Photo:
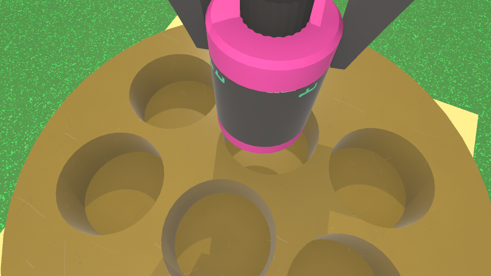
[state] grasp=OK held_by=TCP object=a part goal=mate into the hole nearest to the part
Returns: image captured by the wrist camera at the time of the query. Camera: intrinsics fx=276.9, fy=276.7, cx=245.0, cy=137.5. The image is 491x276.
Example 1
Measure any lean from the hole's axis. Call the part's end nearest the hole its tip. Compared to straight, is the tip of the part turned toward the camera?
Yes

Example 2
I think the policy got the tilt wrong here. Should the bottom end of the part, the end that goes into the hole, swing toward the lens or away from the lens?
away

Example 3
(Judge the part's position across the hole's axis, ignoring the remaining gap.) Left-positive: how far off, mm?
6.3 mm

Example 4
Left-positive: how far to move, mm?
-6.3 mm

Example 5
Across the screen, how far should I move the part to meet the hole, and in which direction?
6.3 mm to the right
